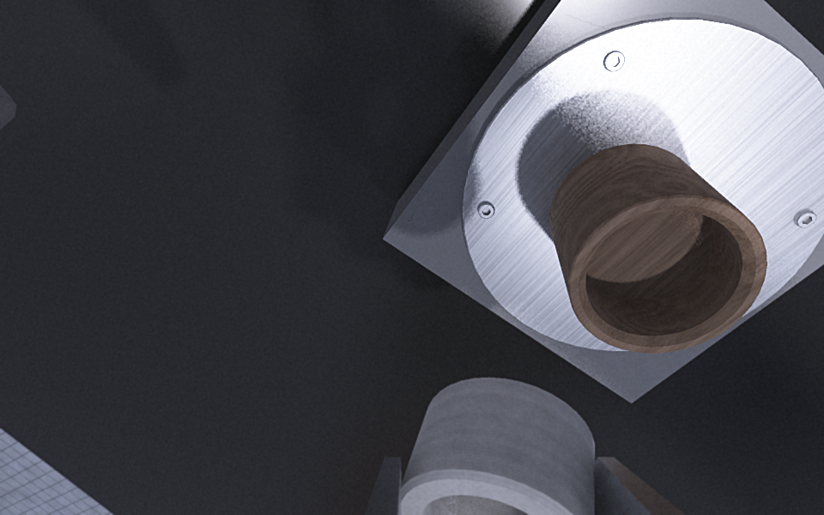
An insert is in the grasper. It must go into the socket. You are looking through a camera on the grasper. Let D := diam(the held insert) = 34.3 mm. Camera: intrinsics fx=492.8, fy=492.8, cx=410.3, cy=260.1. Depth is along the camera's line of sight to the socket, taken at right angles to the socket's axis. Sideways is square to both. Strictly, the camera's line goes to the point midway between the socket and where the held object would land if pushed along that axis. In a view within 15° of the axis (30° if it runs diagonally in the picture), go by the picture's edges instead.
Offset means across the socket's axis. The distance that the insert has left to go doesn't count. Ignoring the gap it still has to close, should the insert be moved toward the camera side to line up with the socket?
Yes
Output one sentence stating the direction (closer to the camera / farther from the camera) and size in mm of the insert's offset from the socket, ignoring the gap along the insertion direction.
The insert is 3.9 mm farther from the camera.
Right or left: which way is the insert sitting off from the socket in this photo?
left
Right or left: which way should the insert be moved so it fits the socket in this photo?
right
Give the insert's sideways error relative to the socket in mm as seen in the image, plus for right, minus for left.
-41.5 mm
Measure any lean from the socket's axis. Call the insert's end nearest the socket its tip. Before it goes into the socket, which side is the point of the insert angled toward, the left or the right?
It's angled toward the right.
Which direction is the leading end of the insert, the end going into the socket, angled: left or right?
right
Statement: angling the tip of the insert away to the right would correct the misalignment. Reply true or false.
false
